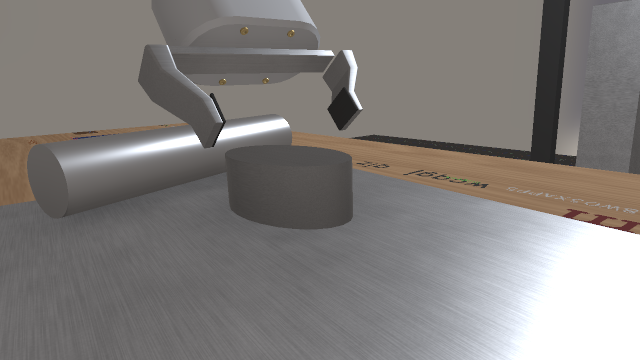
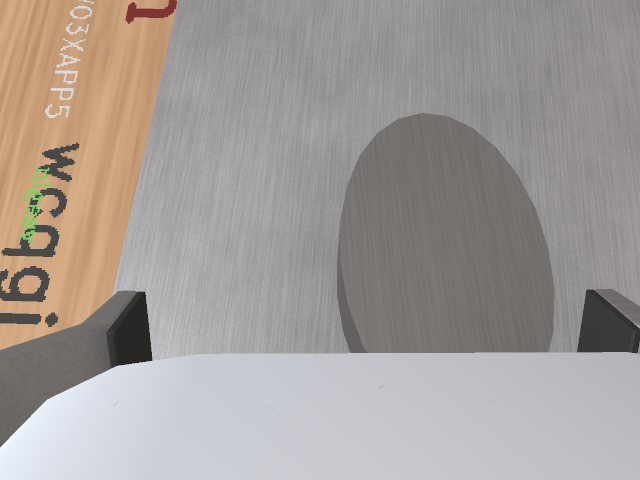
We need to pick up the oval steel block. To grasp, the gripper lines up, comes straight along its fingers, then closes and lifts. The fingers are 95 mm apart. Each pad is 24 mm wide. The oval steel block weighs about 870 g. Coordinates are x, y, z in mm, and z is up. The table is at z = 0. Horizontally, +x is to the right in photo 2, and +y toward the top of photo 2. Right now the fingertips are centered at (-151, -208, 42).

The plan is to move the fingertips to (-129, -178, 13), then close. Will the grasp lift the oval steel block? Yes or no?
Yes

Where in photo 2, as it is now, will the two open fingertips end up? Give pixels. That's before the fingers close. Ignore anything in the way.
(265, 257) and (594, 256)

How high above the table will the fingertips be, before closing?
13 mm

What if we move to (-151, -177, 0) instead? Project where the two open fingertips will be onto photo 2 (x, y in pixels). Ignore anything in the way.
(199, 270) and (504, 268)
